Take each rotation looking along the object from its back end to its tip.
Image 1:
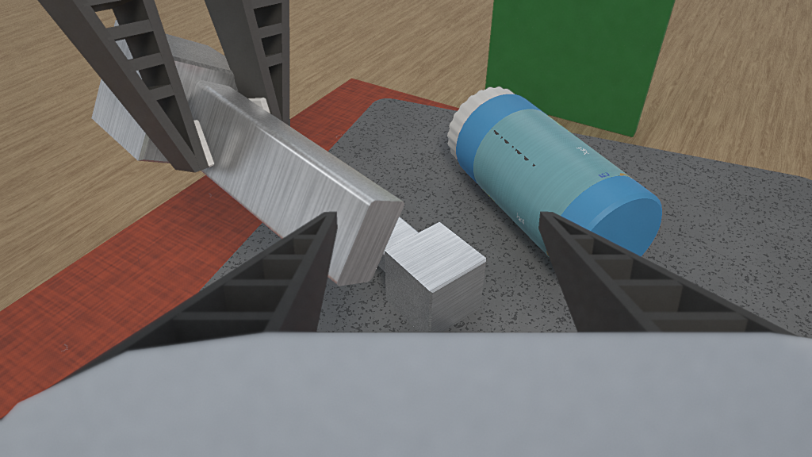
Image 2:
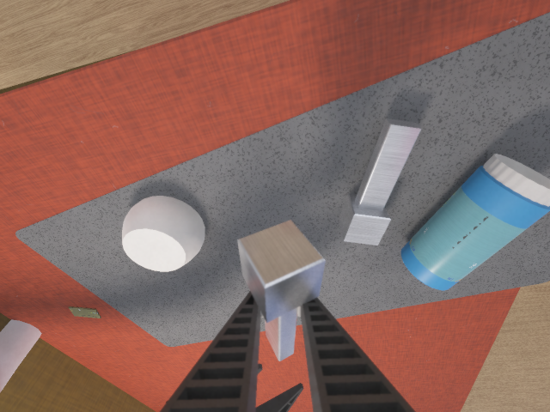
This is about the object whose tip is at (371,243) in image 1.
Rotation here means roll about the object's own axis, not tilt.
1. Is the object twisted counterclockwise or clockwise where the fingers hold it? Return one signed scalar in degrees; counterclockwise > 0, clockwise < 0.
27

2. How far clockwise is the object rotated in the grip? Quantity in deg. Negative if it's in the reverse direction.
-27
